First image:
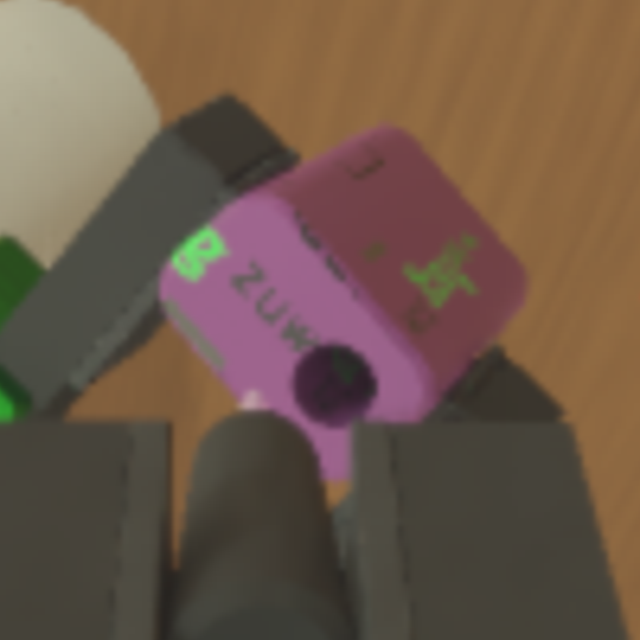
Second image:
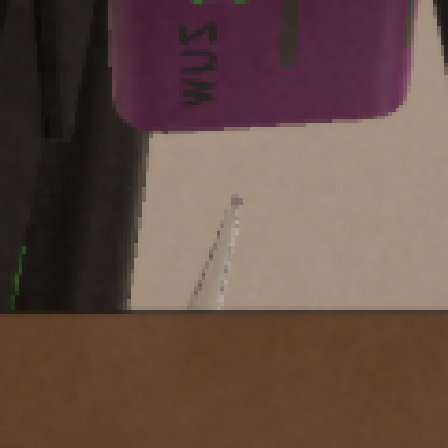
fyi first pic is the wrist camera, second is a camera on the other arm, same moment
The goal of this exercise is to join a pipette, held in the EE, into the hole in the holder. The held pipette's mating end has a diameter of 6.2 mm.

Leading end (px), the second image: [236, 201]
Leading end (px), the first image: [254, 396]
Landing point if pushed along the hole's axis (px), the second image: [238, 65]
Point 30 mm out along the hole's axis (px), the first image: [254, 457]

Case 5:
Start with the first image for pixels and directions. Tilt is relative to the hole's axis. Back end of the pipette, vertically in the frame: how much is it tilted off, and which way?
7°, up

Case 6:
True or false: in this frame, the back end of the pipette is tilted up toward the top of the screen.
True
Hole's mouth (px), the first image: [333, 385]

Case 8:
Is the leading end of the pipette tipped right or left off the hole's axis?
Left

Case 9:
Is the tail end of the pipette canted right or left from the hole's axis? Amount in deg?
Right, 15 degrees
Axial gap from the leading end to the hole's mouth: 0.0200 m

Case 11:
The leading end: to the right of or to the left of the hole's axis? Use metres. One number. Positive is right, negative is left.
-0.0027

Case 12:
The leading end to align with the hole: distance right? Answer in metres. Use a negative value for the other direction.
+0.0027
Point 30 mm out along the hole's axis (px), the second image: [197, 266]
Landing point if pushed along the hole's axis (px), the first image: [307, 352]
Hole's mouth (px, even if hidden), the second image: [196, 69]
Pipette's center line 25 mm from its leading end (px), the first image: [255, 427]

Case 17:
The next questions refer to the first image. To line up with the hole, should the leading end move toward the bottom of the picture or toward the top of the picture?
Down

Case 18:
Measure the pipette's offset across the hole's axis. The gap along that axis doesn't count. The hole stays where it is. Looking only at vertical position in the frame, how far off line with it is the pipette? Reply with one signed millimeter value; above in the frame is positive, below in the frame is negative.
+3.1 mm
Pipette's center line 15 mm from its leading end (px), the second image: [219, 257]
